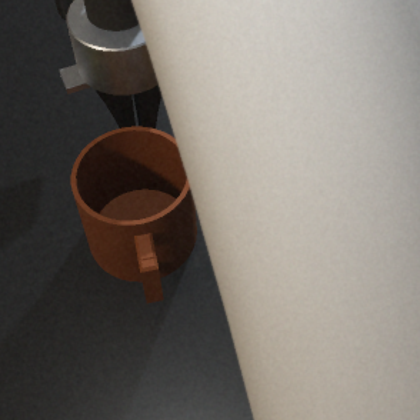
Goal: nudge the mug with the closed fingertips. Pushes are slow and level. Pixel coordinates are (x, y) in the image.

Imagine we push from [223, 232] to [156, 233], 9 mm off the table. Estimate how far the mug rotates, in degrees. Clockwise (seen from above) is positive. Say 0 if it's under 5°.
0

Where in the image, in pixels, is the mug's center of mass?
[139, 216]

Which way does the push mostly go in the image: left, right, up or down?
left
